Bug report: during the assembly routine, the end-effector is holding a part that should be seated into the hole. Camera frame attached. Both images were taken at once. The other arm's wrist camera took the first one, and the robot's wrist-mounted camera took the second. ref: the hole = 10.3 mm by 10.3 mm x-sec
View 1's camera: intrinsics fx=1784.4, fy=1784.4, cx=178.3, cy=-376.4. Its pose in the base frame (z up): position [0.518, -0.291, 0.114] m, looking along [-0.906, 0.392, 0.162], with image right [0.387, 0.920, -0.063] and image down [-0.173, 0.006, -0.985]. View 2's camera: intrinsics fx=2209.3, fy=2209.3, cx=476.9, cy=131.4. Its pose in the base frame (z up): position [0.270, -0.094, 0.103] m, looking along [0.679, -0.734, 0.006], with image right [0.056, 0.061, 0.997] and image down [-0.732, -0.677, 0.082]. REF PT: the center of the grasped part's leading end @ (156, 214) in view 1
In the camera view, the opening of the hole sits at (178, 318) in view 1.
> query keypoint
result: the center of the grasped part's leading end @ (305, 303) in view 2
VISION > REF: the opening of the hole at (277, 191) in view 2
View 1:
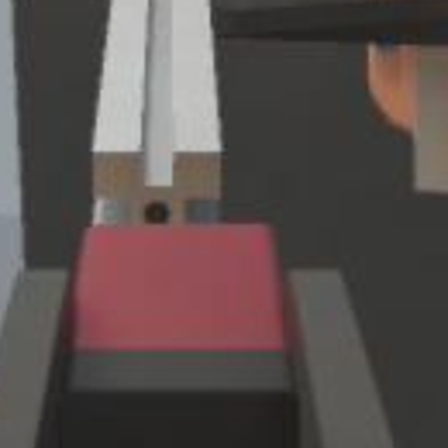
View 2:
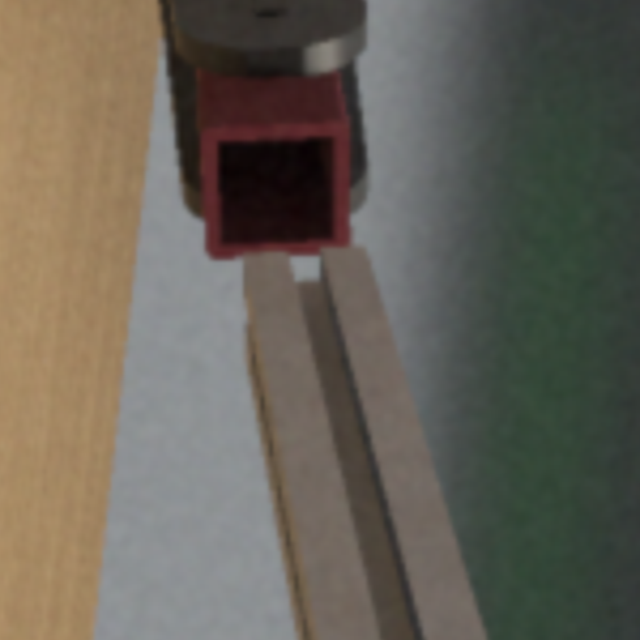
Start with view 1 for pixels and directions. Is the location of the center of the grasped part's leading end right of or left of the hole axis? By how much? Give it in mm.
Left, 1.8 mm
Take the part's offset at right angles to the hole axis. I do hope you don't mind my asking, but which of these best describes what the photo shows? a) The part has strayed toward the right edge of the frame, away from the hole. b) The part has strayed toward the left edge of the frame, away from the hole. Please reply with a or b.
b
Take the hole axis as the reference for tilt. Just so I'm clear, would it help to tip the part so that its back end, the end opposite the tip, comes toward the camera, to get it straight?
No
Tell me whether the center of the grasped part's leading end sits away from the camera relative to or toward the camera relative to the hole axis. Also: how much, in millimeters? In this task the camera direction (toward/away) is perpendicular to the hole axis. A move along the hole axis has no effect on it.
Toward, 1.3 mm
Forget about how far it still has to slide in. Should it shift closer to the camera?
No
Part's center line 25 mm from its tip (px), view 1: (158, 110)
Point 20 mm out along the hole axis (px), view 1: (178, 221)
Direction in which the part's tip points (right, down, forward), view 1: [0.00, 0.05, -1.00]
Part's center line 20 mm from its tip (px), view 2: (336, 433)
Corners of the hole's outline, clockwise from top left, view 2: (216, 141), (334, 136), (335, 240), (220, 246)
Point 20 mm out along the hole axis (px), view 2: (290, 299)
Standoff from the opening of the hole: 17.6 mm
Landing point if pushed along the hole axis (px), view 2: (292, 208)
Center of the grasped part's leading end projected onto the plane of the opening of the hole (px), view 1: (153, 299)
